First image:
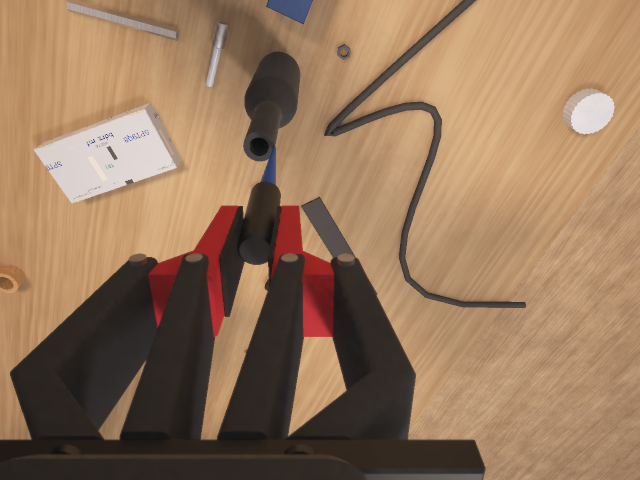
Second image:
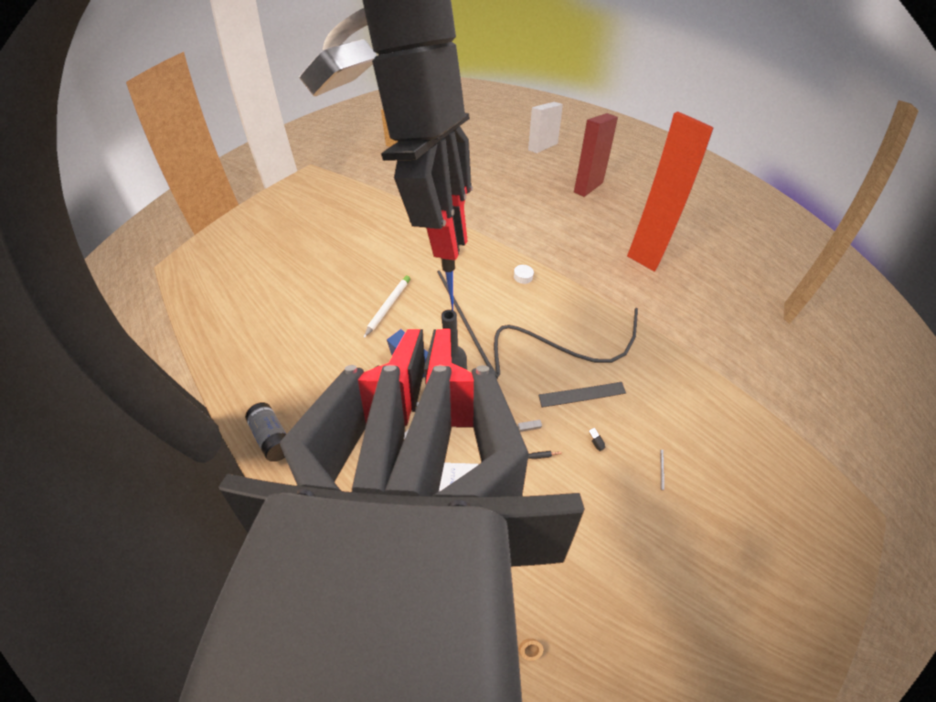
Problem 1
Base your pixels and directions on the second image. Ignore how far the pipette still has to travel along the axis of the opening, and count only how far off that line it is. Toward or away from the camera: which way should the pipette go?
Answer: Toward the camera
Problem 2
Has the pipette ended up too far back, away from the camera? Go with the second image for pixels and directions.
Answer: Yes
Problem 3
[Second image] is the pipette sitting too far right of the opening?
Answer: yes
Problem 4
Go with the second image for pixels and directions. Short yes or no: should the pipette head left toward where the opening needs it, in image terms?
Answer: Yes
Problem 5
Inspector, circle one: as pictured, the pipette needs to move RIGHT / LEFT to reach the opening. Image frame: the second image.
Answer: Left
